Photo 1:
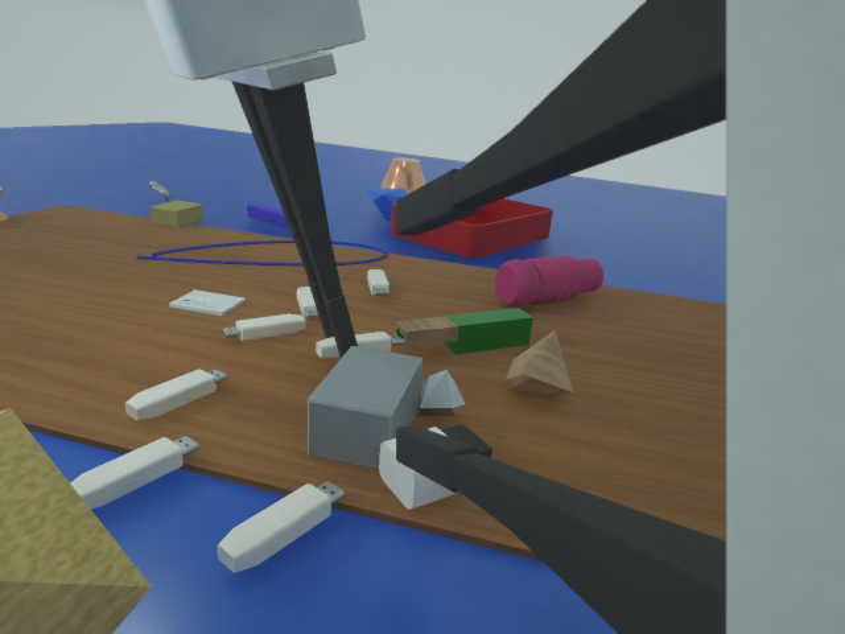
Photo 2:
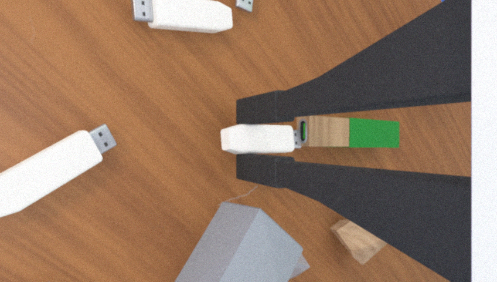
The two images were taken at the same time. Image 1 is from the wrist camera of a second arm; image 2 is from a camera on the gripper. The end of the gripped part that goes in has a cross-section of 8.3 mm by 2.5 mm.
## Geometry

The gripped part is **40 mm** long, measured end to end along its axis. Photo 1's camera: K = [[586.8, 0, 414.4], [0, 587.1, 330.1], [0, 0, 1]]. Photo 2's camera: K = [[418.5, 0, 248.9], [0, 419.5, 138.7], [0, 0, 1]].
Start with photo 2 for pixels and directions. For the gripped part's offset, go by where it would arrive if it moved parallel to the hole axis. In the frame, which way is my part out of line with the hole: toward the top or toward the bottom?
bottom
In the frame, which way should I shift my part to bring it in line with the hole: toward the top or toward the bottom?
top
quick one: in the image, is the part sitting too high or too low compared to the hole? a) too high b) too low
b
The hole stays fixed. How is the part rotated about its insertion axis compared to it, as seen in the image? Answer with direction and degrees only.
counterclockwise 7 degrees
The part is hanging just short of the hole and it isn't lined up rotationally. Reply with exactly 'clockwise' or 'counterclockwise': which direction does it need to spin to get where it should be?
clockwise
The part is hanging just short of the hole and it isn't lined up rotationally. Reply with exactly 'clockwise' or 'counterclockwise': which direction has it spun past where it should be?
counterclockwise
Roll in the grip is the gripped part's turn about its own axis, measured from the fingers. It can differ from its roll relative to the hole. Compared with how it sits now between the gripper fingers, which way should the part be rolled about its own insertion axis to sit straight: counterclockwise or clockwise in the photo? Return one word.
clockwise
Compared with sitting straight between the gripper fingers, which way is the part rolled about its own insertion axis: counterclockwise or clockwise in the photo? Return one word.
counterclockwise
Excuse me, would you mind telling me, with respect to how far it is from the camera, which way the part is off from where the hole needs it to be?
Too far from the camera
